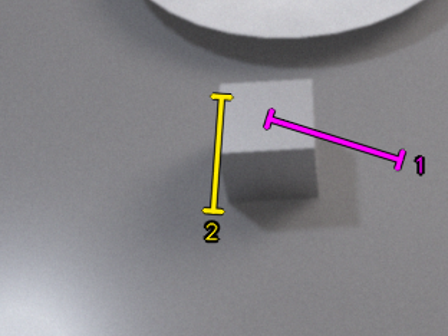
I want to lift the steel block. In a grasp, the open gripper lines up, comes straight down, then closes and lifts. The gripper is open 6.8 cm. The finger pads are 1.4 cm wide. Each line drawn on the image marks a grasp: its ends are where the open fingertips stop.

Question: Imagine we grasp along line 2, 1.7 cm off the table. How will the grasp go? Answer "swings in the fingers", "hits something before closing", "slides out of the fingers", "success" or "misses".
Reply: success
